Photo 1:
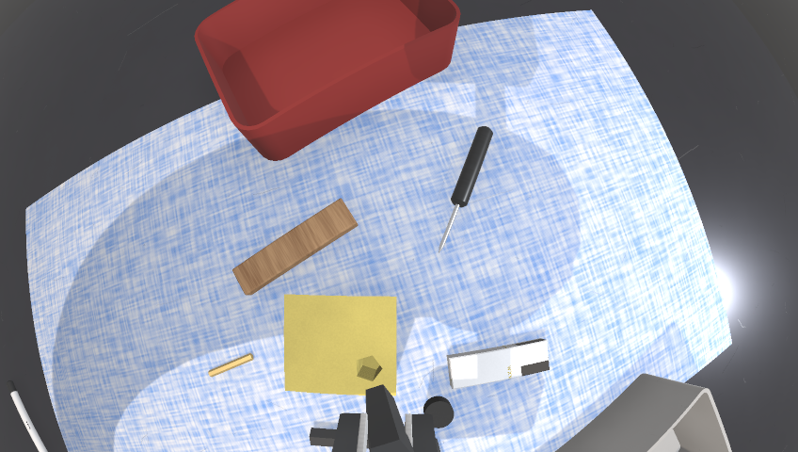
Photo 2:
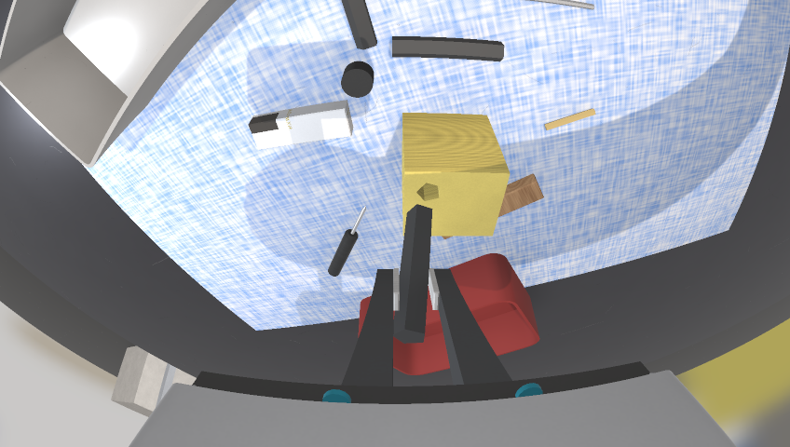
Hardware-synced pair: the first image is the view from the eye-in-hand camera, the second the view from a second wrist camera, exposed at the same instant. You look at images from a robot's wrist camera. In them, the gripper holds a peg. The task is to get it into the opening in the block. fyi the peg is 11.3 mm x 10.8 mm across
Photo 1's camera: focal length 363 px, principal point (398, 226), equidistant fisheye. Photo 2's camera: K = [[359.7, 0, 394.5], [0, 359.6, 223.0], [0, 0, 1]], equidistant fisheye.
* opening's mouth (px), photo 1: (368, 368)
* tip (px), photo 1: (378, 398)
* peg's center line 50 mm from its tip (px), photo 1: (388, 448)
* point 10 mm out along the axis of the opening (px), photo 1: (366, 373)
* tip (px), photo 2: (420, 213)
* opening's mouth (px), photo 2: (429, 192)
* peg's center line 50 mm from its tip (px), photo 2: (411, 317)
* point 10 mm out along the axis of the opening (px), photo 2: (430, 206)
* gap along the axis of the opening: 22 mm
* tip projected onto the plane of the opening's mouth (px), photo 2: (418, 180)
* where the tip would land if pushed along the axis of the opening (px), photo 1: (381, 384)
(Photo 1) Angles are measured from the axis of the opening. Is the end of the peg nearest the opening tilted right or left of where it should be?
left
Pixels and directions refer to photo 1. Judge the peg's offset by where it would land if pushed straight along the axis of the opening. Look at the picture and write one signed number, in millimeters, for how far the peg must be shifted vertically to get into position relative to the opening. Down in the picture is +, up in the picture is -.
-7 mm
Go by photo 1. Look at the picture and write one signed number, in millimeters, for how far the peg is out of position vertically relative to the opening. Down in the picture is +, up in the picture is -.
+7 mm
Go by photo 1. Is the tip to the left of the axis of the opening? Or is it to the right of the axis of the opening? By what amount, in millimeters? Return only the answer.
right, 6 mm
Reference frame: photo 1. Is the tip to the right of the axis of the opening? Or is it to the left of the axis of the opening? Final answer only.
right
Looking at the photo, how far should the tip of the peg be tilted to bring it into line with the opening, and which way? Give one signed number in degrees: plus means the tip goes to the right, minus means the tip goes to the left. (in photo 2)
-6.2°
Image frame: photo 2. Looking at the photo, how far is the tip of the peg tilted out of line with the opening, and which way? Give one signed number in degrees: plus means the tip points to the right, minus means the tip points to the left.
6.2°
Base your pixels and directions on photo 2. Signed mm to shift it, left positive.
-5 mm
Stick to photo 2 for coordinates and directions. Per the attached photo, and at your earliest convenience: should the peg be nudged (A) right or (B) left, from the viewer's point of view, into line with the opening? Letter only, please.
A
